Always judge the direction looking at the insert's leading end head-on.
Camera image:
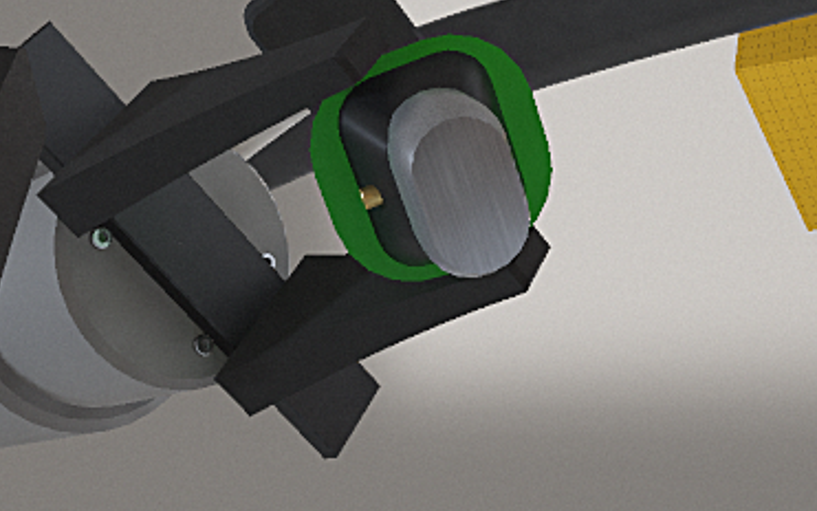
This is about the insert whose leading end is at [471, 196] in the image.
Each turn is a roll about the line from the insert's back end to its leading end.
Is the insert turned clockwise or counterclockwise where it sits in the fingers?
clockwise

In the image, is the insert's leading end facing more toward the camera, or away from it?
toward
